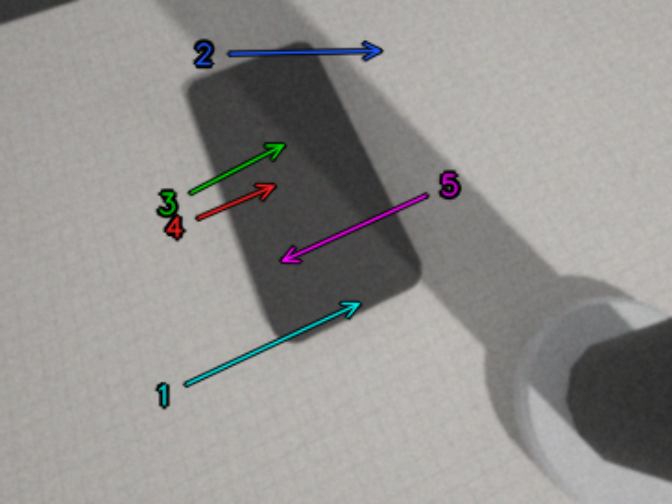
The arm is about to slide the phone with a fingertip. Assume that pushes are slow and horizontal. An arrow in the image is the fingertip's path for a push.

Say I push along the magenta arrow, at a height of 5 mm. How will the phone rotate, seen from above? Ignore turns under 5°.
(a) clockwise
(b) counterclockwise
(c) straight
a
